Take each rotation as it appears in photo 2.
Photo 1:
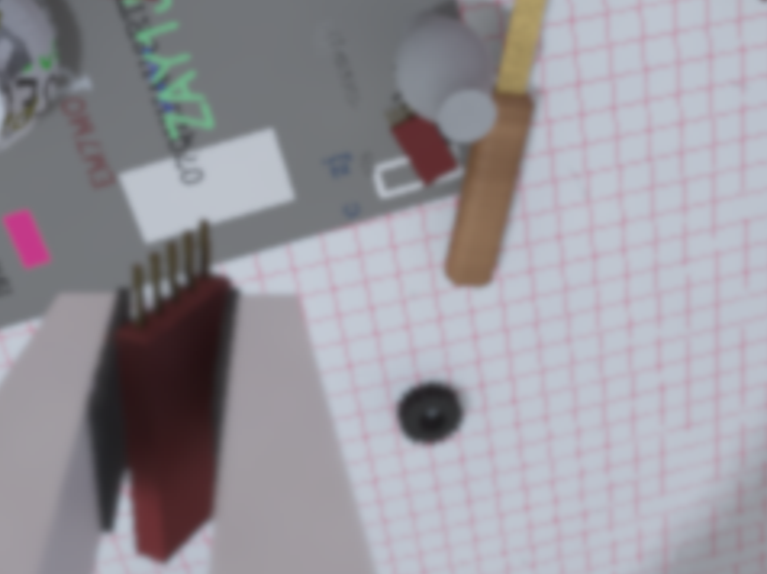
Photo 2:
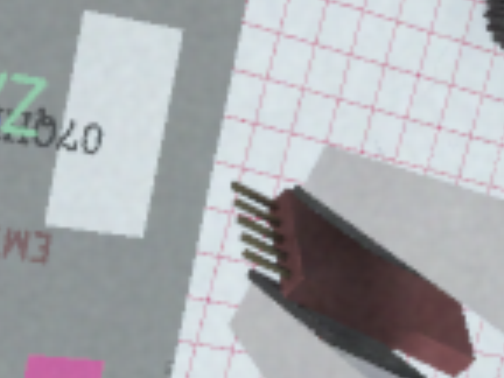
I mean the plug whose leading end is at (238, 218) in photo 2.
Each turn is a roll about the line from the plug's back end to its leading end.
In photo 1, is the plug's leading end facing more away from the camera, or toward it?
toward

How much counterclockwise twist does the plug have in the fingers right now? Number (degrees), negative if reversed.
-29

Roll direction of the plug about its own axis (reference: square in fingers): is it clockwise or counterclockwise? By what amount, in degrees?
clockwise, 29°
